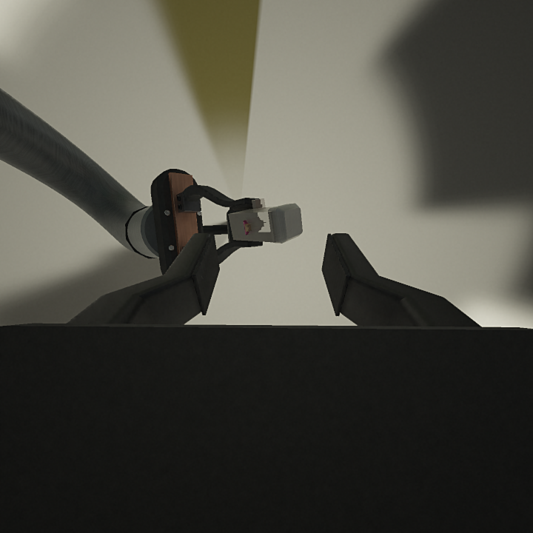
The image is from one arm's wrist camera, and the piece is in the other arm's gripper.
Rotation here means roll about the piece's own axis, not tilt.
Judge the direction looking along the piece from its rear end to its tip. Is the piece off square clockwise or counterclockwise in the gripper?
clockwise

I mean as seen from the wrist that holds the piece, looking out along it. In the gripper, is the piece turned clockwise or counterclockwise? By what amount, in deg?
clockwise, 11°

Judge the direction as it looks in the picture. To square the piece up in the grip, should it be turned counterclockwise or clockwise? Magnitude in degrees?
clockwise, 11°

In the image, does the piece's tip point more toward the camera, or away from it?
toward

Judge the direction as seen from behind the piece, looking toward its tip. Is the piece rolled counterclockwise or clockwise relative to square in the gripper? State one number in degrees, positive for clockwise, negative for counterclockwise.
11
